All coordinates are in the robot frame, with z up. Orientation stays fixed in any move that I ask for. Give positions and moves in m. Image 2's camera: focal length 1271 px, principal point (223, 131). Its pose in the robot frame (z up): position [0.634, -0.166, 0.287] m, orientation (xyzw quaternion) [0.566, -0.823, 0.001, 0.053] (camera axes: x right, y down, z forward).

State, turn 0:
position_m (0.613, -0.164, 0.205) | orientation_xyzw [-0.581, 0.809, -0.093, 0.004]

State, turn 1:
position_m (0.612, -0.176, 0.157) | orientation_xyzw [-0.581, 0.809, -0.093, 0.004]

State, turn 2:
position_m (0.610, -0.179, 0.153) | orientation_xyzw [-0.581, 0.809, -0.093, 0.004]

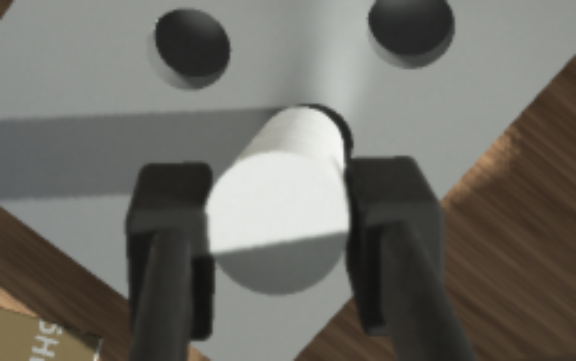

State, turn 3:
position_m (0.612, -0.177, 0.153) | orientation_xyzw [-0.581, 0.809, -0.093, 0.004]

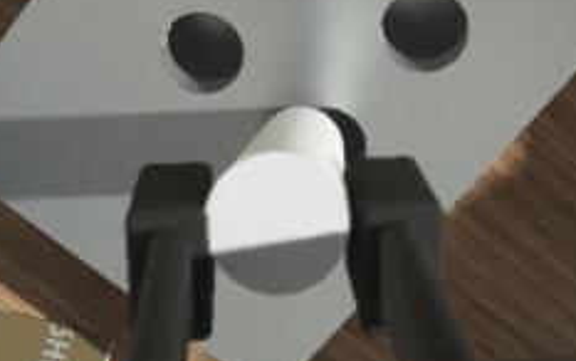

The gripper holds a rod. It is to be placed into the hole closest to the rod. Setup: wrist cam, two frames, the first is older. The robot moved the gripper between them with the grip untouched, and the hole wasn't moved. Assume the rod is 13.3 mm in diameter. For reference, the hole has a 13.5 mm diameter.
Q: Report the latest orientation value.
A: [-0.581, 0.809, -0.093, 0.004]
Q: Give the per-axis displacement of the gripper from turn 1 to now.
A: (0.000, -0.001, -0.004)
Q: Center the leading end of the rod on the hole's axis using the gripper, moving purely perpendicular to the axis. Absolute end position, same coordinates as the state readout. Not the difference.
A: (0.610, -0.180, 0.153)
